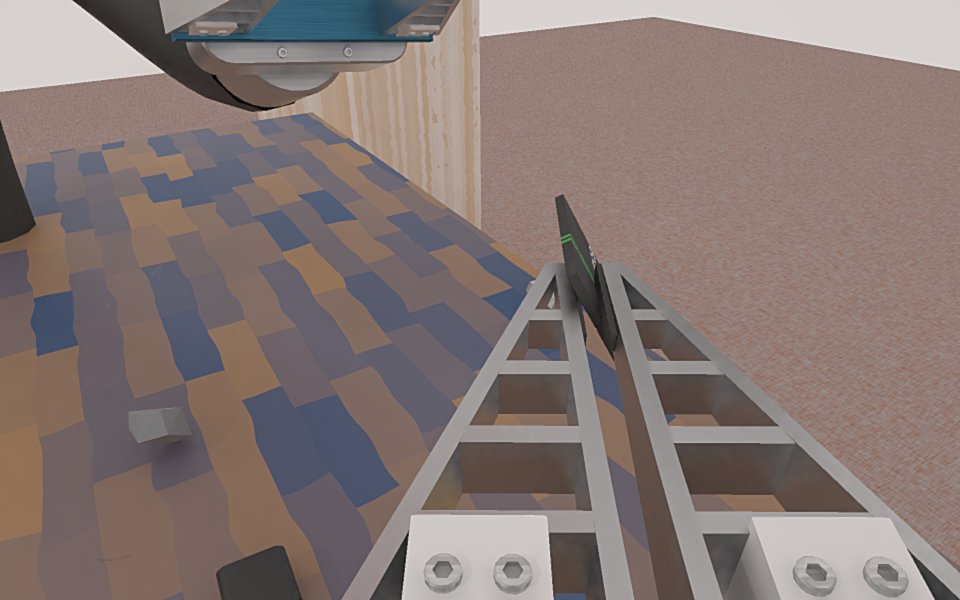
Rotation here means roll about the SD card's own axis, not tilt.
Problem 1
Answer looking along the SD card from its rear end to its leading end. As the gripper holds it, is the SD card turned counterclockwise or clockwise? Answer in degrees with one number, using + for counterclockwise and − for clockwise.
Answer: 28
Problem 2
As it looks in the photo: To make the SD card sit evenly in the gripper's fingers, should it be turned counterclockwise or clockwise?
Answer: clockwise
